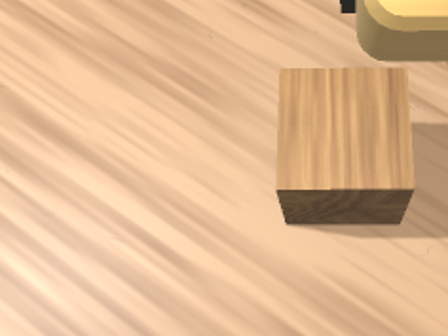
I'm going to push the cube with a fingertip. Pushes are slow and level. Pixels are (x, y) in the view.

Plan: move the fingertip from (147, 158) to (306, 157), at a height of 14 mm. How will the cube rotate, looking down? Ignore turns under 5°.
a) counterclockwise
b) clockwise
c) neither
c
